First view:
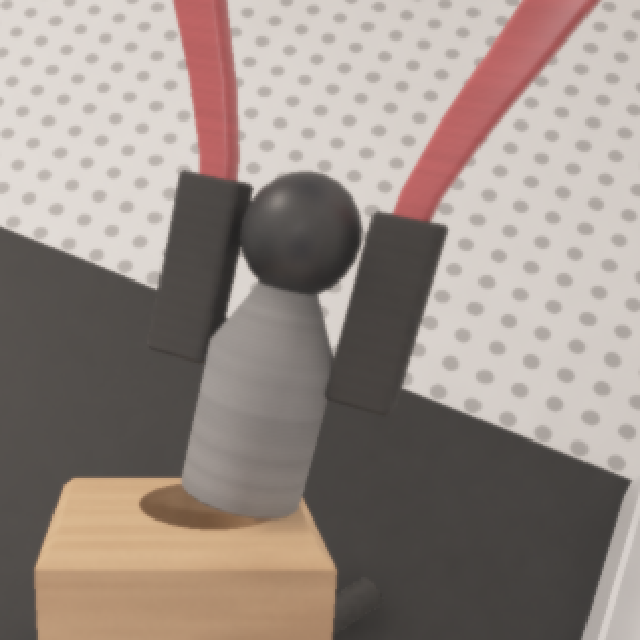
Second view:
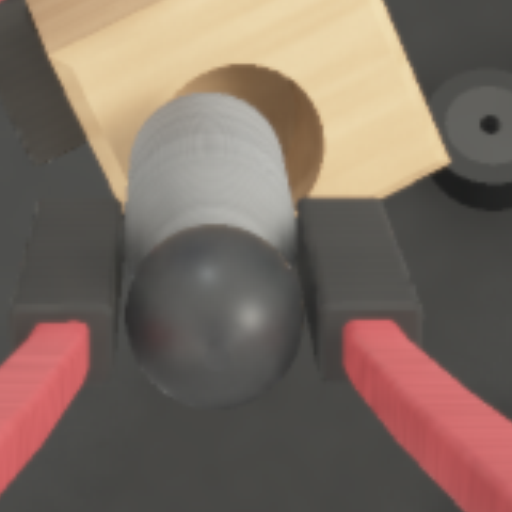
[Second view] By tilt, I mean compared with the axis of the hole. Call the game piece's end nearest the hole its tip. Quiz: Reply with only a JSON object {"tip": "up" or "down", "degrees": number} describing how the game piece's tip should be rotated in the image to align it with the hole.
{"tip": "down", "degrees": 2}
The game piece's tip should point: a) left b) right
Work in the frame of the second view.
a
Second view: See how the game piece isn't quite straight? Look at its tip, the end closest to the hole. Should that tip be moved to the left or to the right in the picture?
Left
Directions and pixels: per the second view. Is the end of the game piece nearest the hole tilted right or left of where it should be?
right
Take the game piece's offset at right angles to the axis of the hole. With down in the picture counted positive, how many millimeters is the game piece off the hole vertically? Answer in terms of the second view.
1 mm
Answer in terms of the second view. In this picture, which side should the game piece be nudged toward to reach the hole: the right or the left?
It should be nudged toward the right.
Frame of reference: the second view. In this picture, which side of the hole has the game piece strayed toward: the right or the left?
It has strayed toward the left.
